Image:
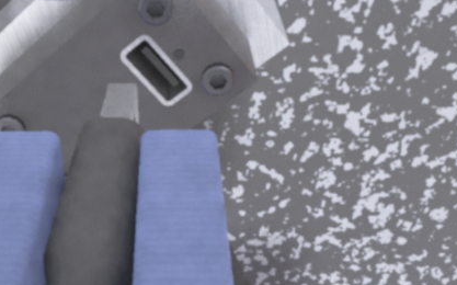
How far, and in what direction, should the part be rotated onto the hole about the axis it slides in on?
39 degrees counterclockwise

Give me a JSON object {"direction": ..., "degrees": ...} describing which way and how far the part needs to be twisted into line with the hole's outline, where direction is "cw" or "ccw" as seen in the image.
{"direction": "ccw", "degrees": 39}

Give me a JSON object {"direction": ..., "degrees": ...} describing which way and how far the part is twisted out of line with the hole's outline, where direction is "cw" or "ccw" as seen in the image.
{"direction": "cw", "degrees": 39}

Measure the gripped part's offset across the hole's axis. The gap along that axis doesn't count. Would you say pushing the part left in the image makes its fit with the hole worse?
Yes

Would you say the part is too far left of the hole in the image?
Yes

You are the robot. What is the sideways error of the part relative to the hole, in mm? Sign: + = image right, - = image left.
-5.0 mm

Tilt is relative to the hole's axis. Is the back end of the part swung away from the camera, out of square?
Yes

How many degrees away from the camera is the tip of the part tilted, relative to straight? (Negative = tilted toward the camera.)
-3°

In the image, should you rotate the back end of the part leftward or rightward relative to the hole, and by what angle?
Rightward, 3°

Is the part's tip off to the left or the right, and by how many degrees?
The right, 3°

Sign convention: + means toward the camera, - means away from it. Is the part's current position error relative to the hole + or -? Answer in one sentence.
The error is +.

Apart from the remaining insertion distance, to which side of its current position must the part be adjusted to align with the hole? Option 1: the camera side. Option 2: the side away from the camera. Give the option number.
2
